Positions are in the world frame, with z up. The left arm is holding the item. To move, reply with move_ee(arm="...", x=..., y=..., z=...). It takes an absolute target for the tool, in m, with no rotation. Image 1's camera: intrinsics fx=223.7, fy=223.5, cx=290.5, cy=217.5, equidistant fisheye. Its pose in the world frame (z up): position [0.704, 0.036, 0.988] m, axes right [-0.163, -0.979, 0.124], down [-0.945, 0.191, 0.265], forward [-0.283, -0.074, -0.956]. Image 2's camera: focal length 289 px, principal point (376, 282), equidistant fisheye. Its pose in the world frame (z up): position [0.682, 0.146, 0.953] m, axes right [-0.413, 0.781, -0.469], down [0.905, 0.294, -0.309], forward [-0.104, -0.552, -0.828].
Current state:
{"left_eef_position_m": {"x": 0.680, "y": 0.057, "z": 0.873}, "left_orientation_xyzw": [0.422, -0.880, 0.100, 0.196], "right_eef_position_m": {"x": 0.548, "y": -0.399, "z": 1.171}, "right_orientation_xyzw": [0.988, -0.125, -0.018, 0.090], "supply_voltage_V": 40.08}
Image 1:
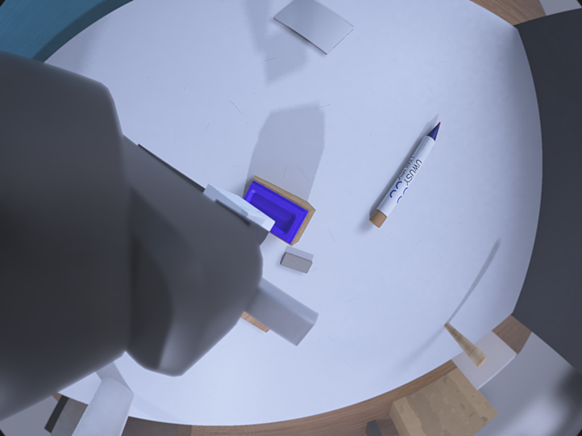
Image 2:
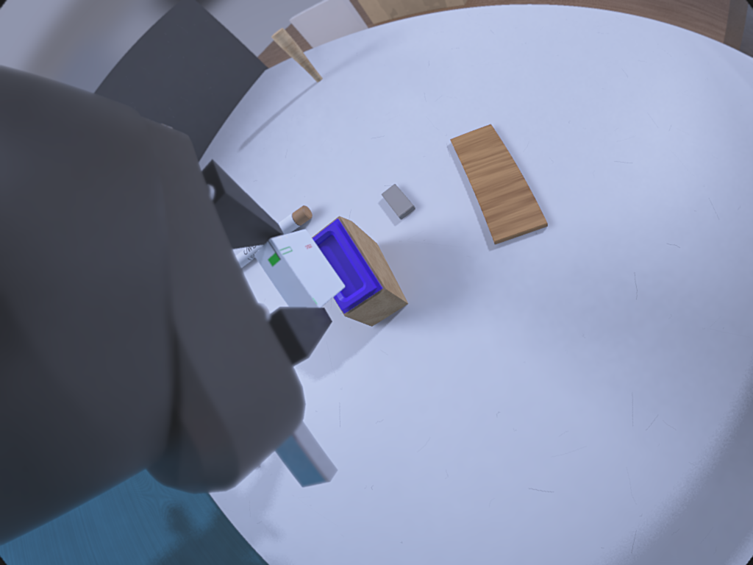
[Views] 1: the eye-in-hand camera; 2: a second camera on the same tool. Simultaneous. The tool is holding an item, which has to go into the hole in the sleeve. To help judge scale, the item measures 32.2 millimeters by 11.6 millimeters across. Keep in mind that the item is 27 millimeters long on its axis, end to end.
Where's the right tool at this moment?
{"x": 0.548, "y": -0.399, "z": 1.171}

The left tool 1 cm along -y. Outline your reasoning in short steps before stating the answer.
Now at {"x": 0.680, "y": 0.057, "z": 0.873}
Move by {"x": 0.000, "y": -0.010, "z": 0.000}
x: 0.680 + 0.000 = 0.680
y: 0.057 - 0.010 = 0.047
z: 0.873 + 0.000 = 0.873
Answer: move_ee(arm="left", x=0.680, y=0.047, z=0.873)

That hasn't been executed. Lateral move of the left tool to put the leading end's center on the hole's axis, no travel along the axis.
move_ee(arm="left", x=0.681, y=0.056, z=0.873)
